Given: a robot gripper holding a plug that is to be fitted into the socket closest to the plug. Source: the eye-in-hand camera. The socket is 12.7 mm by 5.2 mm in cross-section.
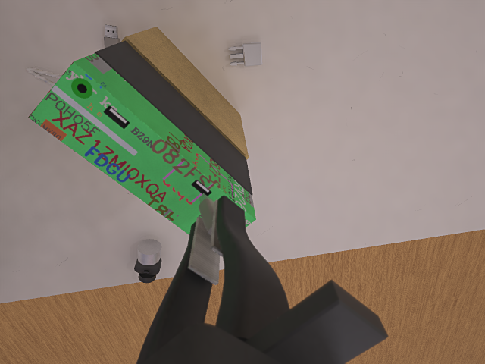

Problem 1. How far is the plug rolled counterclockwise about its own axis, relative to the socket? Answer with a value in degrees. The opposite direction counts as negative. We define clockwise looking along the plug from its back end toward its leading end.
+4
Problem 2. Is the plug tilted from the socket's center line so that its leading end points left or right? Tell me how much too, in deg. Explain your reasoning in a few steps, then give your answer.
Leading end at [208, 201]
10 mm back along its center line: [211, 208]
If it were straight, that would be at [208, 211]
The difference has a component of 3.1 px right
At about 1.82 px/mm, that's 3.1 / 1.82 = 1.7 mm
Its back end leans asin(1.7 / 10) = 10° that way, so its leading end points left
Answer: 10° left
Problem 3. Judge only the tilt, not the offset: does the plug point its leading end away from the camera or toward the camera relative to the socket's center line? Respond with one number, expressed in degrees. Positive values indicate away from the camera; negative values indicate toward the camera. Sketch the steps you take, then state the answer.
Leading end at [208, 201]
10 mm back along its center line: [211, 208]
If it were straight, that would be at [208, 211]
The difference has a component of 3.2 px toward the camera
At about 1.49 px/mm, that's 3.2 / 1.49 = 2.1 mm
Its back end leans asin(2.1 / 10) = 12° that way, so its leading end points away from the camera
Answer: +12
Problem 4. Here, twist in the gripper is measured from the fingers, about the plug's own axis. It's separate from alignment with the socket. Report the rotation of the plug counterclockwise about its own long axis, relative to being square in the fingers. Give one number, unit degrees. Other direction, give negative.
0
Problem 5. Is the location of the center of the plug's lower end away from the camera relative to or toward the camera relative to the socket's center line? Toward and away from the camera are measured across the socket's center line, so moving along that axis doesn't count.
Away
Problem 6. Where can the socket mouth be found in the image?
[201, 188]
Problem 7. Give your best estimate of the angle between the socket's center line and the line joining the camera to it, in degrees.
31
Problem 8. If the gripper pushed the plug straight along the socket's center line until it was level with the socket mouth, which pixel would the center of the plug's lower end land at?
[209, 194]
